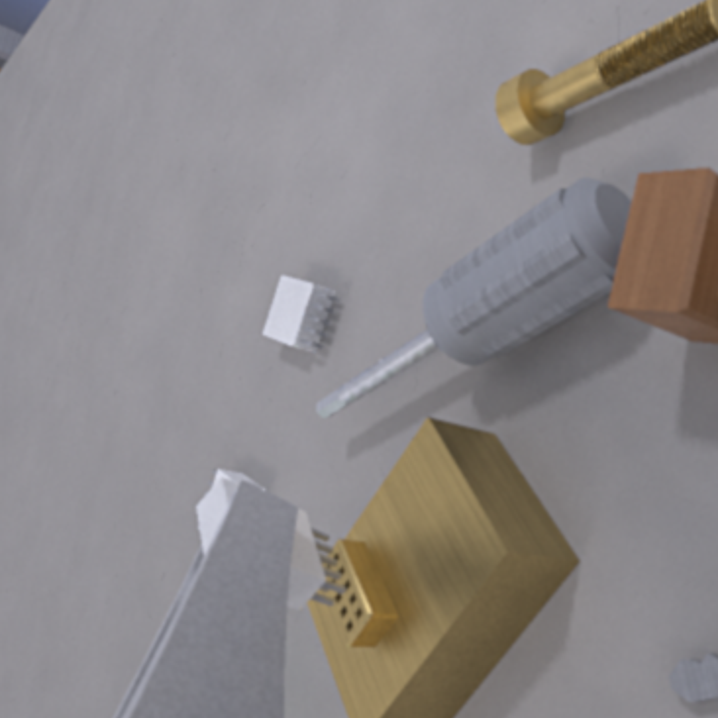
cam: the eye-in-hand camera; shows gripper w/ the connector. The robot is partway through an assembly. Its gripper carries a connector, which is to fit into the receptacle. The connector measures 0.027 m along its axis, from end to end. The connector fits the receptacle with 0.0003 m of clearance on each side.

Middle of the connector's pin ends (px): (329, 569)
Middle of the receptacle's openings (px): (342, 590)
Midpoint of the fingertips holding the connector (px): (250, 522)
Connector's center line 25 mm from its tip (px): (222, 528)
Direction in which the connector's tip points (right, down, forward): [0.68, 0.45, 0.58]
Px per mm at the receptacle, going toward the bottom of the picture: 5.3
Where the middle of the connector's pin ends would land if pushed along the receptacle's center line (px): (344, 571)
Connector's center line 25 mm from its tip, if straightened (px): (212, 557)
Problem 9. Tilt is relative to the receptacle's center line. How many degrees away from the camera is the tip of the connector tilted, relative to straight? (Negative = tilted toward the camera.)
3°
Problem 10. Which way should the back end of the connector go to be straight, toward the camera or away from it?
Away from the camera, by 3°.
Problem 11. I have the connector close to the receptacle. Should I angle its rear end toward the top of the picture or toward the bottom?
Bottom
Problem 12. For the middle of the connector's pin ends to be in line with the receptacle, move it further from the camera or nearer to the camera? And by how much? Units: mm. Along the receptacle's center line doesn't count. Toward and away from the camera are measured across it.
0 mm
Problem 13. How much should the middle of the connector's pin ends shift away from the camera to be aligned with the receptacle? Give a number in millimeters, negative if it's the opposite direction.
0
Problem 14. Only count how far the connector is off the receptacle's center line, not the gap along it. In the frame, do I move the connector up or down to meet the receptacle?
down
